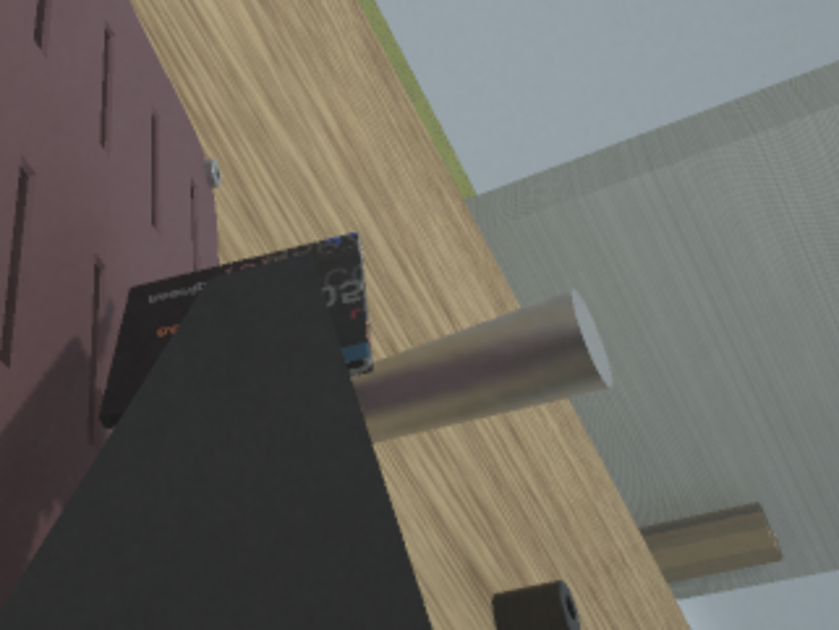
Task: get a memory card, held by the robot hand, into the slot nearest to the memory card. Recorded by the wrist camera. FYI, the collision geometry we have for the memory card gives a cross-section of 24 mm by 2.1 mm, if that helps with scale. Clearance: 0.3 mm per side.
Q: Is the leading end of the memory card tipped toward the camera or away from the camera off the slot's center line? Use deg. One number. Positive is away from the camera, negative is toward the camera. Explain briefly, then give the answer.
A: If it were straight, the memory card would be seen about 71° from end-on
It's seen about 69° from end-on
Its rear end leans 71 - 69 = 2° toward the camera, so its leading end points away from the camera
Answer: 2
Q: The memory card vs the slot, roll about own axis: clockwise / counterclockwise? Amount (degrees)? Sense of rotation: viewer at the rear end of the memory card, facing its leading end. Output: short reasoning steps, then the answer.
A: Across its leading end, its midline runs from (114, 346) to (120, 359)
Matched to the slot, that would run from (114, 349) to (121, 356)
So it's rolled about 23° clockwise
Answer: clockwise, 23 degrees
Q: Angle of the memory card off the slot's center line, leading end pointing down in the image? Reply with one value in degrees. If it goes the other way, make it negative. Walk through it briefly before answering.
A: Leading end at (117, 352)
30 mm back along its center line: (348, 299)
If it were straight, that would be at (352, 310)
The difference has a component of 11.3 px up in the image
At about 8.49 px/mm, that's 11.3 / 8.49 = 1.3 mm
Its rear end leans asin(1.3 / 30) = 2° that way, so its leading end points down in the image
Answer: 2
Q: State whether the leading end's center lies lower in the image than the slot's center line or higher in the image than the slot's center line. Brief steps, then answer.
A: Leading end at (117, 352), slot at (97, 347)
Gap along the axis ≈ 2.8 mm
Pushed straight in, it lands at (97, 356)
Its miss has a component of 8.6 px down in the image
Scale that way ≈ 8.06 px/mm
Offset = 8.6 / 8.06 = 1.1 mm
Answer: lower
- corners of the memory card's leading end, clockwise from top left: (128, 287), (134, 299), (104, 429), (97, 416)
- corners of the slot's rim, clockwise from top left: (96, 259), (104, 269), (98, 446), (89, 438)
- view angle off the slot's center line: 70 degrees
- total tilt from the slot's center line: 3 degrees
